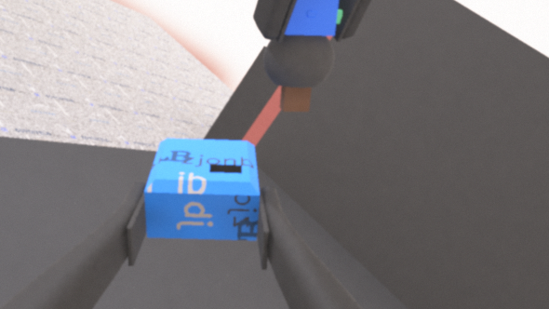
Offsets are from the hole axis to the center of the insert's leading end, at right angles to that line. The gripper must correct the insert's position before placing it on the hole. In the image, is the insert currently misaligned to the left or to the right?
To the right

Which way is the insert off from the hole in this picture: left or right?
right

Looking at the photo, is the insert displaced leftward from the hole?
No

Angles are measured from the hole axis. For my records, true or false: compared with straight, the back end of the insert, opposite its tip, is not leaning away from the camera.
False

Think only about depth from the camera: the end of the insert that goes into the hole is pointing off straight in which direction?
Toward the camera

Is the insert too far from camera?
Yes

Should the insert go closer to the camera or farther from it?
Closer
